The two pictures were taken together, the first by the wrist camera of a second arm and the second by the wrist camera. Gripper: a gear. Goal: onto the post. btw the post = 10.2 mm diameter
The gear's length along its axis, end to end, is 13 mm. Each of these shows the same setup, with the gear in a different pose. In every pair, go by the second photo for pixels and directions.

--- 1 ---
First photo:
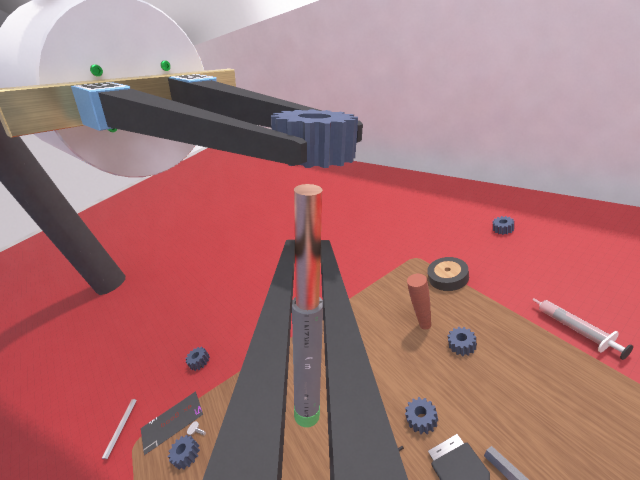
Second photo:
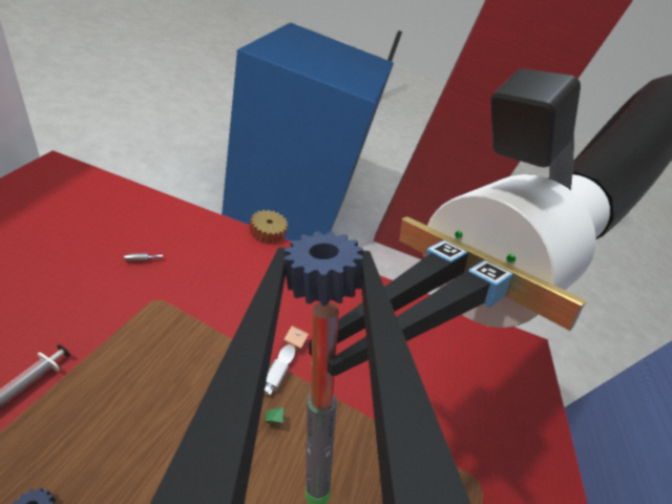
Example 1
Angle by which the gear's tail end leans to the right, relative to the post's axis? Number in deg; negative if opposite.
-3
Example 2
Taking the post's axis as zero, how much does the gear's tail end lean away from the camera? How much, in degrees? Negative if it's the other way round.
-2
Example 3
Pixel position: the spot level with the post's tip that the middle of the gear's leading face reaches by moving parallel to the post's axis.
(323, 306)
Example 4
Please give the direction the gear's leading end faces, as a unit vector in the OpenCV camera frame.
[0.00, 0.84, 0.54]

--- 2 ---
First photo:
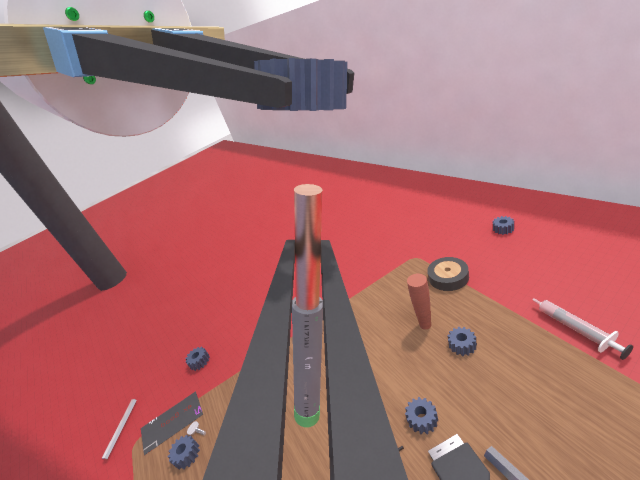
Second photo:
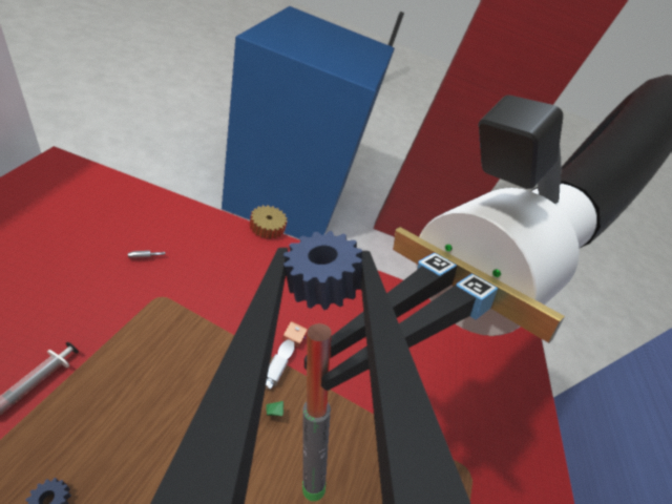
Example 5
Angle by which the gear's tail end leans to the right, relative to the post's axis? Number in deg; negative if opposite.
-6
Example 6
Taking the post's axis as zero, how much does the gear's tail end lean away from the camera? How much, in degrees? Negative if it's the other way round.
-6
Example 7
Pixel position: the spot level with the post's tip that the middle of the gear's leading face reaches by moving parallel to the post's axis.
(323, 334)
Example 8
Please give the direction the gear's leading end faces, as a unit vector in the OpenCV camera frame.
[0.05, 0.77, 0.64]

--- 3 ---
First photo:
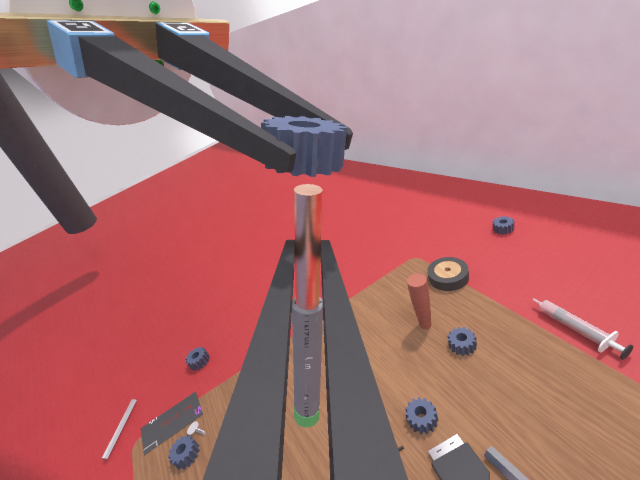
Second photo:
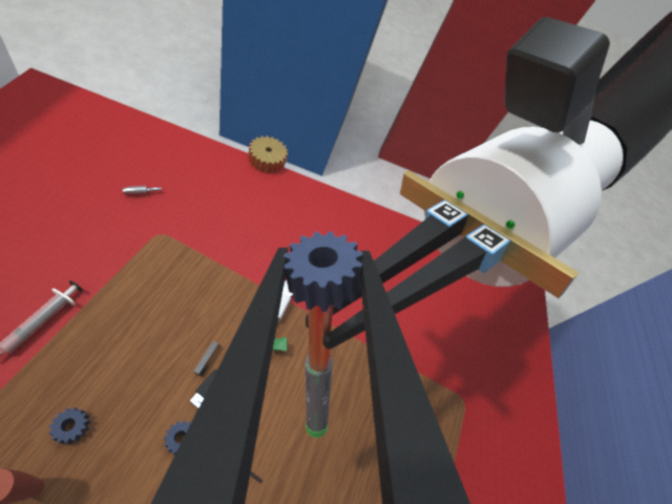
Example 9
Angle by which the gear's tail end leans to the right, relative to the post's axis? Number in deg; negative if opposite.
-4
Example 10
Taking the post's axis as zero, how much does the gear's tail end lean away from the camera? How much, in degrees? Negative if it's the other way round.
0
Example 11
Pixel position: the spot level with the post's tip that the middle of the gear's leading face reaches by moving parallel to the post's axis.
(324, 298)
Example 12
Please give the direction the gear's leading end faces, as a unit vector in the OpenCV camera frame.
[0.02, 0.72, 0.69]

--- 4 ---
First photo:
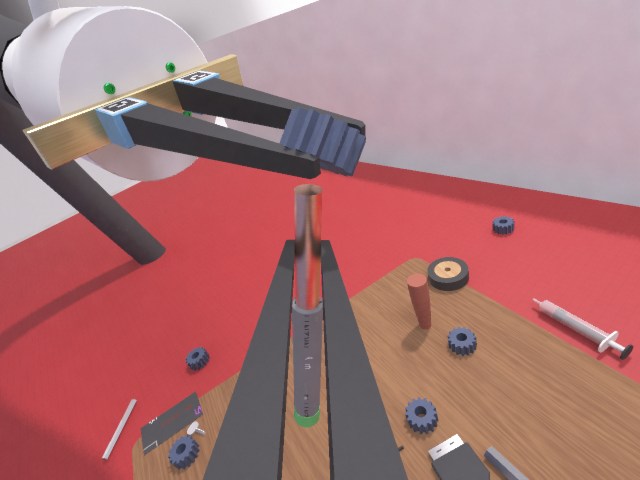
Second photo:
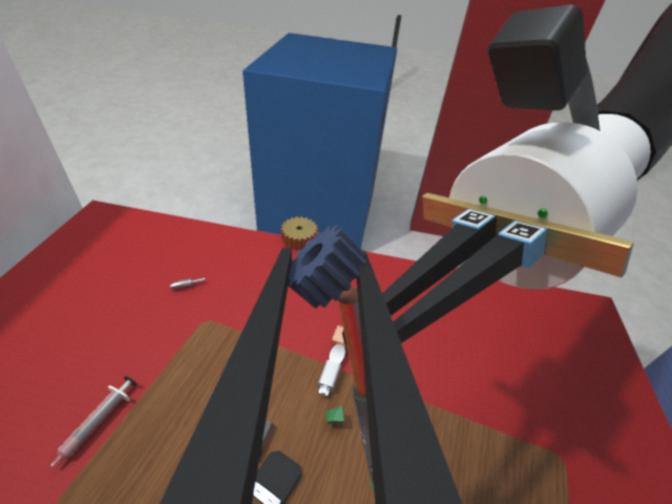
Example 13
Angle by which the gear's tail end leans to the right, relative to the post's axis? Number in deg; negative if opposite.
-33
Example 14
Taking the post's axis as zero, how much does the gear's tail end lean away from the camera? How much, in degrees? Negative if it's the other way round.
4
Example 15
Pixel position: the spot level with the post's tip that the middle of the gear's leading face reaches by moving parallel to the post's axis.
(340, 297)
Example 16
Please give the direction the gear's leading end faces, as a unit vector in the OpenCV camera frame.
[0.67, 0.64, 0.38]
